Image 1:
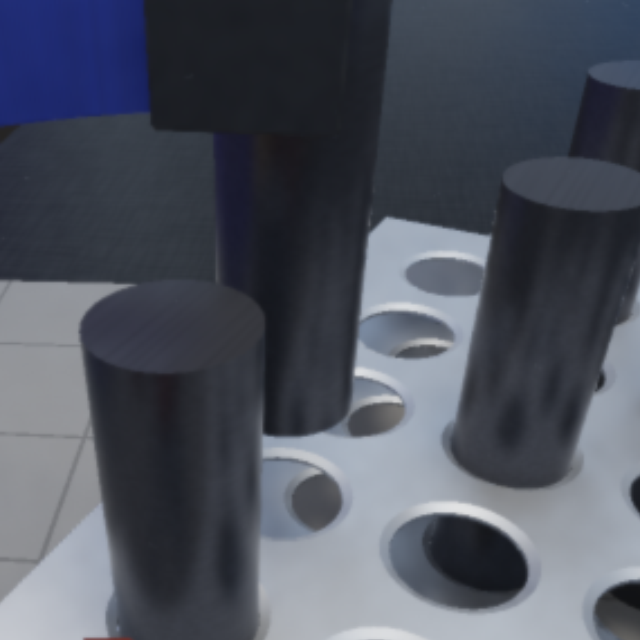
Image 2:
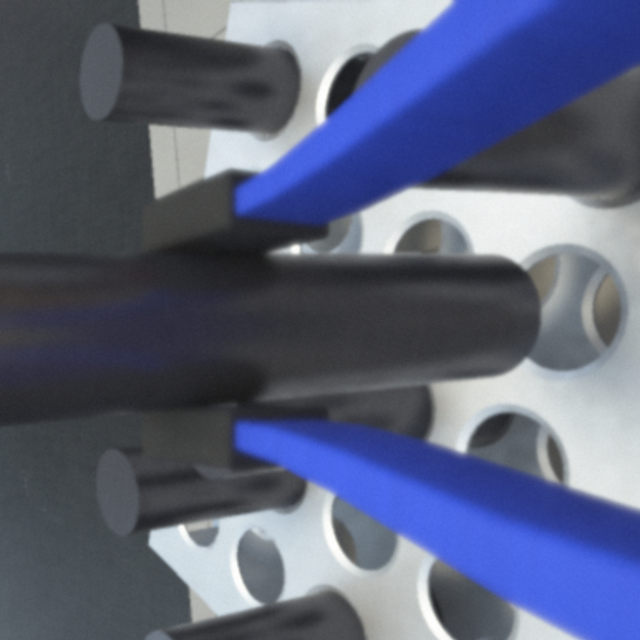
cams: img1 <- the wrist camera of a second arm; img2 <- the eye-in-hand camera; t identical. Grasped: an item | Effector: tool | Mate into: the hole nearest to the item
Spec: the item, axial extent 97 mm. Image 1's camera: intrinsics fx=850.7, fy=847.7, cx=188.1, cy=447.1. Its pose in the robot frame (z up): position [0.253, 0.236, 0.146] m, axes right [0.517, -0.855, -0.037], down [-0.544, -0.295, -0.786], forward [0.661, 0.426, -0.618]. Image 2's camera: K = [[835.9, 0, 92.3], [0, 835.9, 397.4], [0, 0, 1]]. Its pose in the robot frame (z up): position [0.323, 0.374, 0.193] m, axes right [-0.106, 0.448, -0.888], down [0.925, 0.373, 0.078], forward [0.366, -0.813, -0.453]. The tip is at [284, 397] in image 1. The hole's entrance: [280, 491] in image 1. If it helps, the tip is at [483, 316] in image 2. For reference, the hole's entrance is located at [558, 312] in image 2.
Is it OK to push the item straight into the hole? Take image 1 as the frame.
Yes. It's lined up and straight, so guide it straight in.
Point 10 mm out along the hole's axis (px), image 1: [282, 446]
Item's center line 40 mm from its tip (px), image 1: [294, 146]
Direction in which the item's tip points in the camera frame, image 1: [0.04, 0.79, 0.62]
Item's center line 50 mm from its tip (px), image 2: [247, 327]
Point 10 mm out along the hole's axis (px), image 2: [522, 314]
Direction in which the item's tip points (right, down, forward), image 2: [0.89, -0.08, 0.45]
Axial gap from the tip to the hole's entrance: 20.0 mm
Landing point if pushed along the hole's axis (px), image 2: [558, 312]
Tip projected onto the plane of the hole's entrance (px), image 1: [280, 491]
